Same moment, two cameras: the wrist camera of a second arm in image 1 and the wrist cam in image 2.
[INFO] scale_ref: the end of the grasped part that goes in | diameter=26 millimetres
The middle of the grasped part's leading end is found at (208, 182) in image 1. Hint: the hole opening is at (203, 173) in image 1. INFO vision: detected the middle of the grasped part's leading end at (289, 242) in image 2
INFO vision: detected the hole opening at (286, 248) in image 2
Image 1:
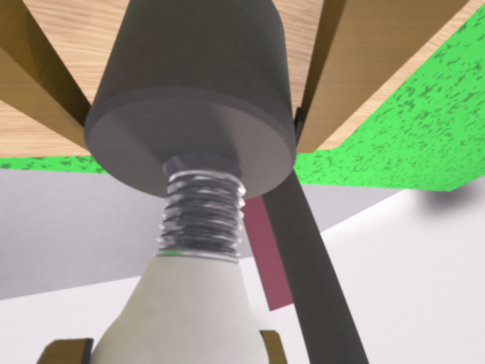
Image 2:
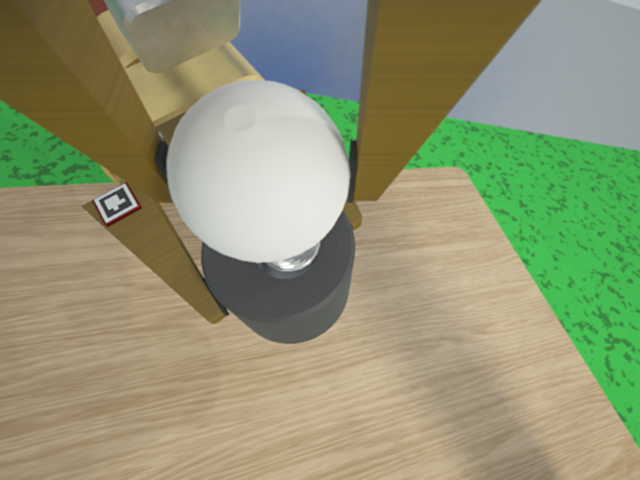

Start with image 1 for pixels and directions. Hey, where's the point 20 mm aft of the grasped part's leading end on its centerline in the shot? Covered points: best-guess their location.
(199, 242)

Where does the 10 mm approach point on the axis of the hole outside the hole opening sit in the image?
(200, 200)

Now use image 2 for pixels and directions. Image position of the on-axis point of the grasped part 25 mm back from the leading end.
(279, 219)

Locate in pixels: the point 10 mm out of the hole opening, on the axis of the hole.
(283, 238)

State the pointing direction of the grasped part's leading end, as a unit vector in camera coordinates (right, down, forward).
[0.02, 0.33, 0.94]

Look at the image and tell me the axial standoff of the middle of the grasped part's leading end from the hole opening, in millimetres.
4

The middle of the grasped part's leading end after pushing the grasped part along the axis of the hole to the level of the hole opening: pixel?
(290, 246)

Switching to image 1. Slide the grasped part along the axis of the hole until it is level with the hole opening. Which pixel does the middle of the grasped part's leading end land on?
(208, 173)

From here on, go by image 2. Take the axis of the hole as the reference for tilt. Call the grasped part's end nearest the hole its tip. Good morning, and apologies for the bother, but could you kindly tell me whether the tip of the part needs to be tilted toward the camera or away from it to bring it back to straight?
Toward

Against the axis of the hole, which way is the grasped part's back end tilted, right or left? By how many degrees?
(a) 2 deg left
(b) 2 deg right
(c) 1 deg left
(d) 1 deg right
a

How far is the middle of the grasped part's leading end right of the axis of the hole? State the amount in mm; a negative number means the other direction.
2

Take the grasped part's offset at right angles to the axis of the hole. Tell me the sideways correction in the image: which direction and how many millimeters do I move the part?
Left, 2 mm

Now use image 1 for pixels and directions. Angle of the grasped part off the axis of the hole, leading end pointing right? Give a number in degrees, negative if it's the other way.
3

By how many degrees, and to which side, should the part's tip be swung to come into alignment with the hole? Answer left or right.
3 degrees, left
